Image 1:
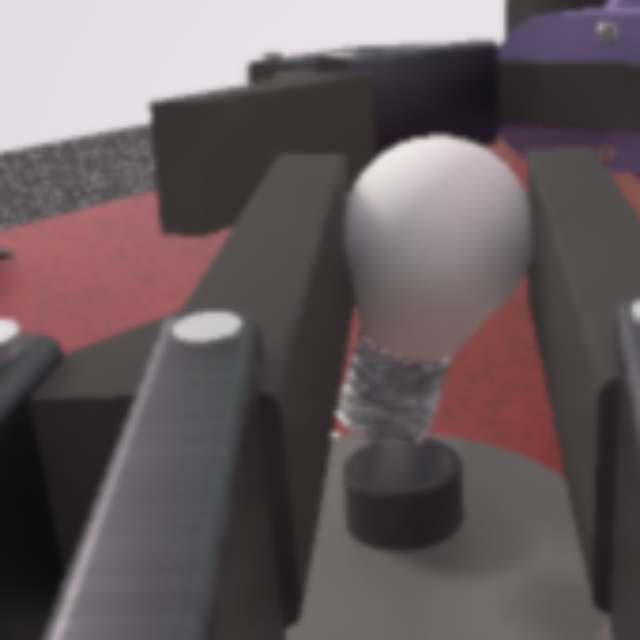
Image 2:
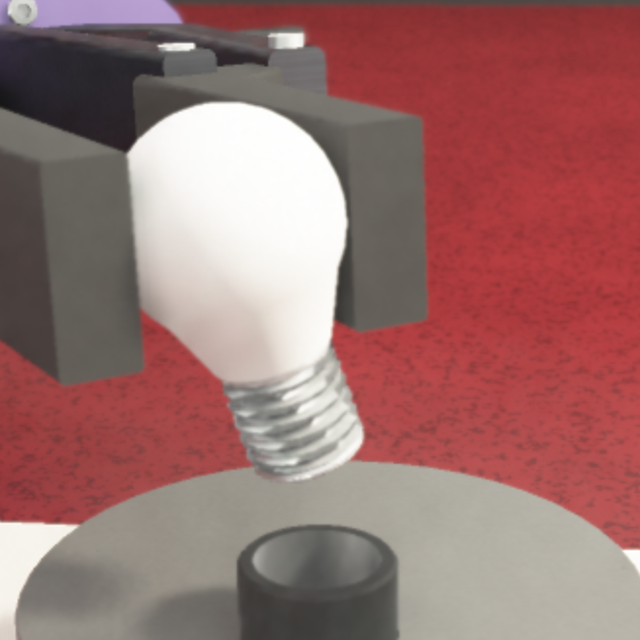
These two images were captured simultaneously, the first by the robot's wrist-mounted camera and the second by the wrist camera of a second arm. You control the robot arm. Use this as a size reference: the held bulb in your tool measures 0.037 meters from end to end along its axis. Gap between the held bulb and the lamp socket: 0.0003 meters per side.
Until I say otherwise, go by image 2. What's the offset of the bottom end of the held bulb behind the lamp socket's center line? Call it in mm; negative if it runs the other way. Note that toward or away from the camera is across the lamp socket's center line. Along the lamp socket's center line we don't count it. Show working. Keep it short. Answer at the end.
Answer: Image 2: leading end at [308, 451], lamp socket at [317, 558]
Image 1: leading end at [382, 422], lamp socket at [402, 463]
Let g be the gap along the axis, d the offset away from image 2's camera, and s the offset to the right in image 2
s ≈ -0.6 mm
In image 2 it looks 10.5 mm out along the axis: 0.89 g + 0.46 d = 10.5
In image 1 it looks 5.1 mm out along the axis: 0.87 g - 0.42 d + 0.24 s = 5.1
Solving: g = 8.8 mm, d = 5.8 mm
So: 5.8

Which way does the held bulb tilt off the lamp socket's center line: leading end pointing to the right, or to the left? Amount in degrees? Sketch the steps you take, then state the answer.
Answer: Leading end at [308, 451]
30 mm back along its center line: [210, 182]
If it were straight, that would be at [302, 157]
The difference has a component of 91.5 px to the left
At about 10.74 px/mm, that's 91.5 / 10.74 = 8.5 mm
Its top leans asin(8.5 / 30) = 16° that way, so its leading end points to the right
So: 16 degrees right

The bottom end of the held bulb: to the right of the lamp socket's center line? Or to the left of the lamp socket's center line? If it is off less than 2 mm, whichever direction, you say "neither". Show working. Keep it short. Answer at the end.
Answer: Leading end at [308, 451], lamp socket at [317, 558]
Gap along the axis ≈ 8.8 mm
Pushed straight in, it lands at [310, 532]
Its miss has a component of 6.2 px to the left
Scale that way ≈ 10.01 px/mm
Offset = 6.2 / 10.01 = 0.6 mm
So: neither

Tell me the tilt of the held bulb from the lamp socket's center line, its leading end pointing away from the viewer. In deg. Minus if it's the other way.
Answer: 7
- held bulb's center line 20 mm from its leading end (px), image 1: [425, 277]
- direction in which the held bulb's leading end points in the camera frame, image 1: [-0.29, 0.91, 0.31]
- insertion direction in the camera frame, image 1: [0.02, 0.95, 0.32]
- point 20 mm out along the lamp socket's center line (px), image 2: [313, 367]
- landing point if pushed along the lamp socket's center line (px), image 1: [385, 485]

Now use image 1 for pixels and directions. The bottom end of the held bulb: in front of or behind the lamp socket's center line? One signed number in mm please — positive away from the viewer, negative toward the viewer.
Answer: -5.3

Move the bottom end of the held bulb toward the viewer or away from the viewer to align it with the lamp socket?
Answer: away
